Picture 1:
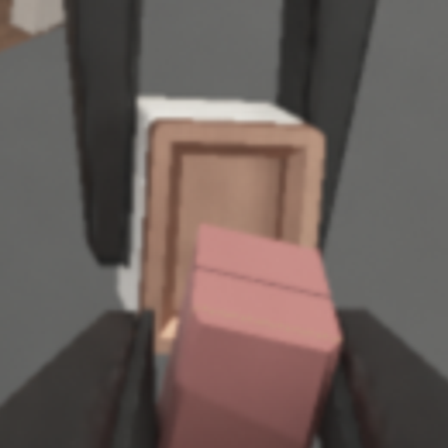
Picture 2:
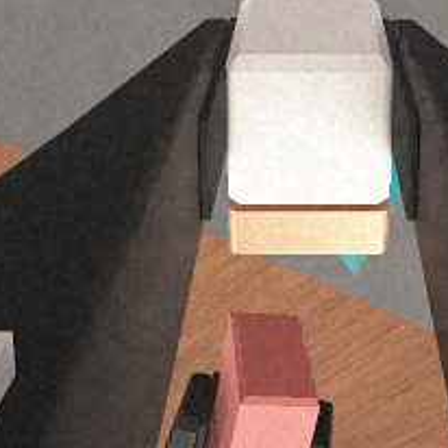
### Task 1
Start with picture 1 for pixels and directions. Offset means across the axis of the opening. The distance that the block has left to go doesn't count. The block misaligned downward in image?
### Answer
Yes

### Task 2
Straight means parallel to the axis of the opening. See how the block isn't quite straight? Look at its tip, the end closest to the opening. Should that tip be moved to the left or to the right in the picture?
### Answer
Left

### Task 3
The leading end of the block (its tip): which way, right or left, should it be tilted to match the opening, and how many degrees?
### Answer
Left, 11°

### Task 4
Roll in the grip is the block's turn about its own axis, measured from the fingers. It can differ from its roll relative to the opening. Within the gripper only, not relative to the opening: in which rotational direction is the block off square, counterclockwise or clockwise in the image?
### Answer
Clockwise

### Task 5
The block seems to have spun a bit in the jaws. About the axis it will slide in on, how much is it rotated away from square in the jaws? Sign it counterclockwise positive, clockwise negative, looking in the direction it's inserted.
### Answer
-14°

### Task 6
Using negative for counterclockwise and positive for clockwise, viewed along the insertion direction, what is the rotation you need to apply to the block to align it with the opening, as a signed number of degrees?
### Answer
-9°

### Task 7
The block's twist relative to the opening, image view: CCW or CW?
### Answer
CW

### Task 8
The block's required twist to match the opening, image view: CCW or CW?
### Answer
CCW

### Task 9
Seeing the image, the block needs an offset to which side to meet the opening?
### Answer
The right

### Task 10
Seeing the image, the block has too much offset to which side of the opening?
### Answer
The left

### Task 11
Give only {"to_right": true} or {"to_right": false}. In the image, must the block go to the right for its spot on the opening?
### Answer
{"to_right": true}
